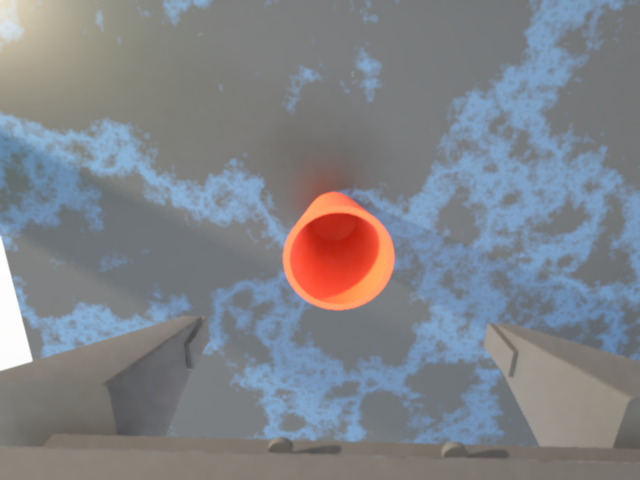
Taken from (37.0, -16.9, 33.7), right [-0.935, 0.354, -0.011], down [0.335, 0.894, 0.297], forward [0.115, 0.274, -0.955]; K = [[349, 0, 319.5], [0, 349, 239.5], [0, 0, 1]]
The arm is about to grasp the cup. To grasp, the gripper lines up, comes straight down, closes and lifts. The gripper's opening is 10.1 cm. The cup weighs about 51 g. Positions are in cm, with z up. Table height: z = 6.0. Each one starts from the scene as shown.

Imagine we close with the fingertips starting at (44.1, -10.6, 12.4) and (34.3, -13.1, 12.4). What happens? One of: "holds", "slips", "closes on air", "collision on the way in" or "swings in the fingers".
holds

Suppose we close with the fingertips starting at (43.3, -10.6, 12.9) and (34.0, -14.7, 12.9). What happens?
It's held firmly, and lifts cleanly.

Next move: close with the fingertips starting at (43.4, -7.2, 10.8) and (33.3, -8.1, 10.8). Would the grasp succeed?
Yes

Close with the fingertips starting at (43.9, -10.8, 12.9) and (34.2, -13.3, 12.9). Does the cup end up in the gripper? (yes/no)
yes

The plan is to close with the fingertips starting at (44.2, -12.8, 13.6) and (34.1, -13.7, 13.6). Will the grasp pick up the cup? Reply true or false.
false

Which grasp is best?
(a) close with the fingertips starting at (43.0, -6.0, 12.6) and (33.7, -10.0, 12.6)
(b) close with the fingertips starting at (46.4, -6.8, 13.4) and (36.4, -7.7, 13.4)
(a)

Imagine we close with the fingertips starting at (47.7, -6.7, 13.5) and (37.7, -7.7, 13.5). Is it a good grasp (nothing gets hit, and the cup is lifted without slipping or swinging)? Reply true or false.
false

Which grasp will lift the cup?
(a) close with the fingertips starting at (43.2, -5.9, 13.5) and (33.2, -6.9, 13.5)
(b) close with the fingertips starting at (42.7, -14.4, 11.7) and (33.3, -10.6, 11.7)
(b)
